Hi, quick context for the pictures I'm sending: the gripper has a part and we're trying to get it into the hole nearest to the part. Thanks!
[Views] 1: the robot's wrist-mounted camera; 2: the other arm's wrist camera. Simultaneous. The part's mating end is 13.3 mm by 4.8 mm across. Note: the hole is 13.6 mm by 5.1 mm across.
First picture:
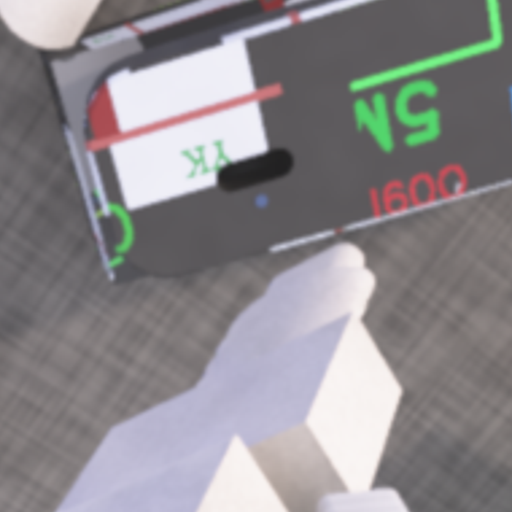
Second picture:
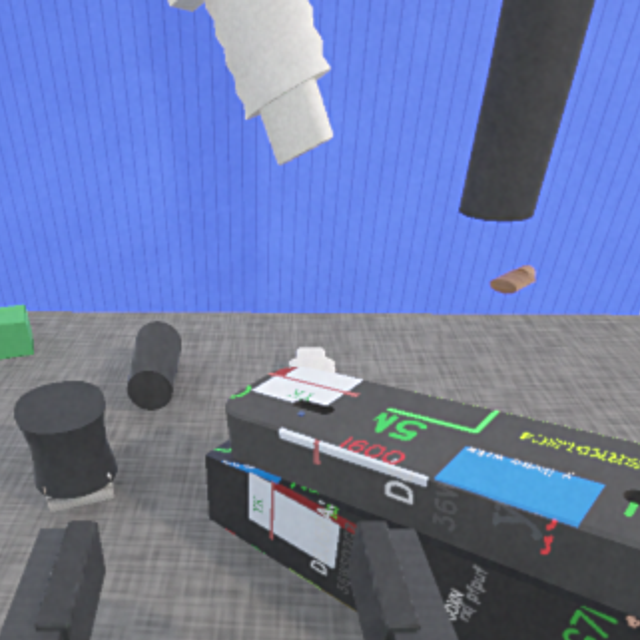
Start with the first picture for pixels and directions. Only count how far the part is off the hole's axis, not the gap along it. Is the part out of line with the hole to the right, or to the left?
right

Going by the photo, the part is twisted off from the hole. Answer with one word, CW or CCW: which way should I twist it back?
CW

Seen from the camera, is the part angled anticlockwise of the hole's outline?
Yes

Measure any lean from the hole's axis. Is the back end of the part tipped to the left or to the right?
left

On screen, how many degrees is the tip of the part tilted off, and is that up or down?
8°, up

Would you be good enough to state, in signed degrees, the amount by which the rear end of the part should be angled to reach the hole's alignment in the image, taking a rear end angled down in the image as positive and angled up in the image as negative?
-8°

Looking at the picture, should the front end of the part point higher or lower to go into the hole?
lower
